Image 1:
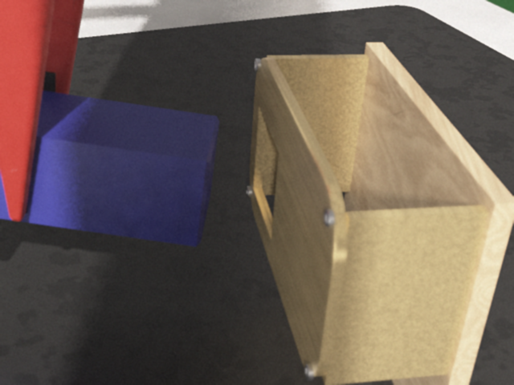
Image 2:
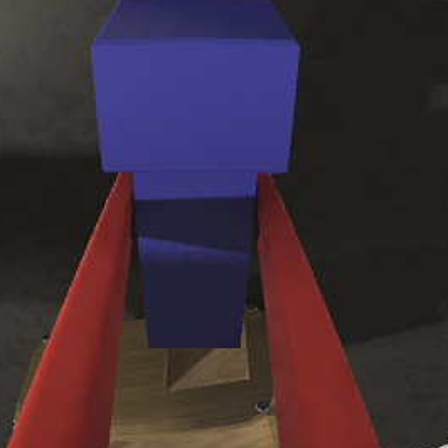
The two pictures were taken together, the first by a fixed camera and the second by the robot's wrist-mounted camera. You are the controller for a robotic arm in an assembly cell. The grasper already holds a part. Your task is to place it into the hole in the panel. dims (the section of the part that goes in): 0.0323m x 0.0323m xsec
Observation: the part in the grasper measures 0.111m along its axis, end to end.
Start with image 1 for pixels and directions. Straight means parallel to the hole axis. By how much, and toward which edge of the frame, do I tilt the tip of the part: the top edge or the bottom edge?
10.5° toward the top edge
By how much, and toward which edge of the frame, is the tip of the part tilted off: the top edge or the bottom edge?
10.5° toward the bottom edge
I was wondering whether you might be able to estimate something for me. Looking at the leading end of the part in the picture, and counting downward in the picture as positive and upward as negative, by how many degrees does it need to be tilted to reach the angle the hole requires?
-10.5°
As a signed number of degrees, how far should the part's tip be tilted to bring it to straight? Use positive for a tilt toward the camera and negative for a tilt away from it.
-9.8°
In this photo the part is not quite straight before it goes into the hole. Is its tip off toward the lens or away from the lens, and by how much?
Toward the lens, 9.8°
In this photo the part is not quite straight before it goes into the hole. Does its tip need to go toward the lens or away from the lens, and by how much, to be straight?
Away from the lens, 9.8°
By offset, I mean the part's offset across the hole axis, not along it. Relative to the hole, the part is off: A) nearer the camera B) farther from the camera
B
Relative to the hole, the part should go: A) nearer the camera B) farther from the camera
A
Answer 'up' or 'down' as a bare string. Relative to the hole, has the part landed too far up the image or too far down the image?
down
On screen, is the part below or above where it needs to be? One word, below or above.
below
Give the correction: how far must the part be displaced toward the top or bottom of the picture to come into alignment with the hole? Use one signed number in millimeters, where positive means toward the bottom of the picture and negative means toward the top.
-2.2 mm
